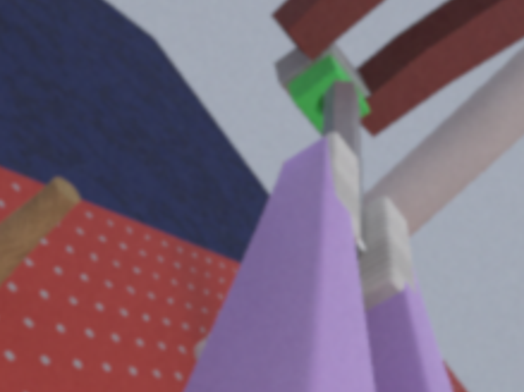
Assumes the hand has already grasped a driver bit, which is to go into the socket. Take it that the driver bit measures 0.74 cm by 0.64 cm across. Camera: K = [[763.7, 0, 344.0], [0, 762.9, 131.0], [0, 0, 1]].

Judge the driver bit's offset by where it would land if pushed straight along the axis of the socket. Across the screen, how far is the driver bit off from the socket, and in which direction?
3.2 mm to the right
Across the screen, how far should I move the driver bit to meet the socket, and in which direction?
3.2 mm to the left
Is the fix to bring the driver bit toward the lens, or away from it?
Away from the lens, 6.0 mm.
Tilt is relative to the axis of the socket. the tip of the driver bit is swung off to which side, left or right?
right
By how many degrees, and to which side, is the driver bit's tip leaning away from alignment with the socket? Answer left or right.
9 degrees, right
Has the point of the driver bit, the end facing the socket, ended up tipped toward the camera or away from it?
Away from it
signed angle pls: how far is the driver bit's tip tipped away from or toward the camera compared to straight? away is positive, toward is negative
+4°
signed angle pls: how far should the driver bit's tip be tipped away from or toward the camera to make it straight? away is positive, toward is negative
-4°
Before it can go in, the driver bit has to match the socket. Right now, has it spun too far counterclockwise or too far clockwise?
clockwise
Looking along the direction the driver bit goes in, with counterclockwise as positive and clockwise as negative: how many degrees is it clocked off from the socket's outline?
-12°
